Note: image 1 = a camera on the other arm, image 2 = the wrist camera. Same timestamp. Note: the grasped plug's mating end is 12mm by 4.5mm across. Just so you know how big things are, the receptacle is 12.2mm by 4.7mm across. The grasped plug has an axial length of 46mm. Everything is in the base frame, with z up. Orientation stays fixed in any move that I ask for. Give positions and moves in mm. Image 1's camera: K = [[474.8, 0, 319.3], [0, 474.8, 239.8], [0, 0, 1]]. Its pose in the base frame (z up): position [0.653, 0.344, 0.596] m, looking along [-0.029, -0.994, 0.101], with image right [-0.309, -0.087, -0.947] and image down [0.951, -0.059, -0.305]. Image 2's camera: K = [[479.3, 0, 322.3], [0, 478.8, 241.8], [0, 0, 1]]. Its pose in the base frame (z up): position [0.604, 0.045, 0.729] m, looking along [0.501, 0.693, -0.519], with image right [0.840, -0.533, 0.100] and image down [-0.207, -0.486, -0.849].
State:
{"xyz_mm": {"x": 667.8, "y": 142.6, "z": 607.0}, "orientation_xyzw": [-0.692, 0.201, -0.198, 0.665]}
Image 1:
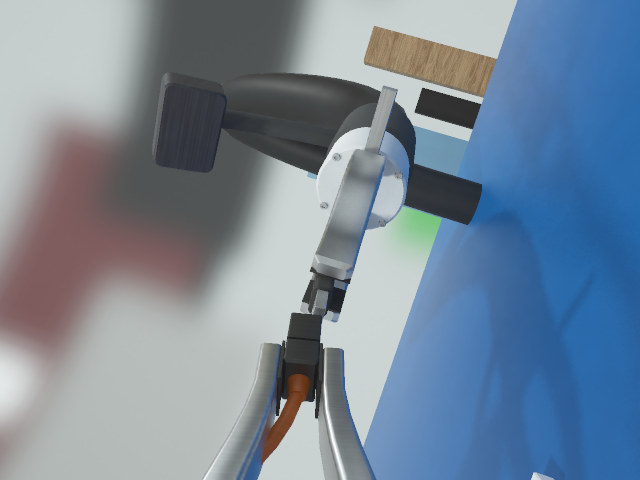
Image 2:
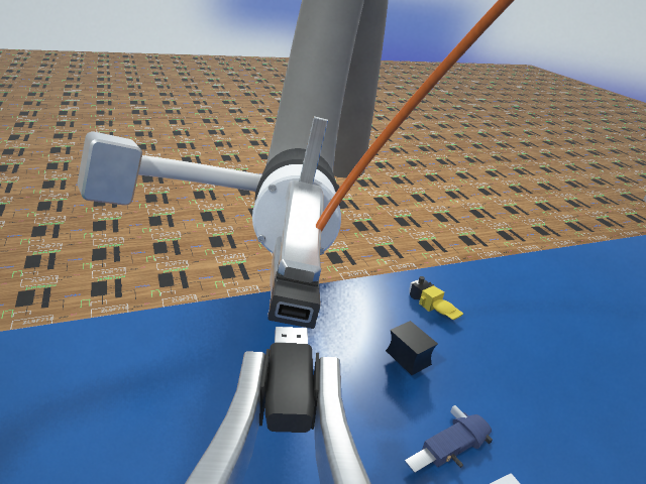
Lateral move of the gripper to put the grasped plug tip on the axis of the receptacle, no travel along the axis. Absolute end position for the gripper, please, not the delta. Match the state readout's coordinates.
{"x": 668.7, "y": 142.9, "z": 610.7}
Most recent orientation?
[-0.692, 0.201, -0.198, 0.665]
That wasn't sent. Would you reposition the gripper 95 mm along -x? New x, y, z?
{"x": 572.8, "y": 142.6, "z": 607.0}
